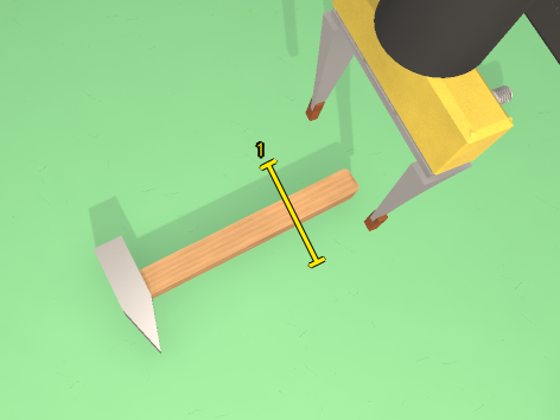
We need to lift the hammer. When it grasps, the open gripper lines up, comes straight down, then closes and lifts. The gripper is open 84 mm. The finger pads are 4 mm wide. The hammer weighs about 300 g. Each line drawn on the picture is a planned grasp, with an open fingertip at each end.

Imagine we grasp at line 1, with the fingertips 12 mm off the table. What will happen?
It swings in the fingers, since they grip too far from its center of mass.
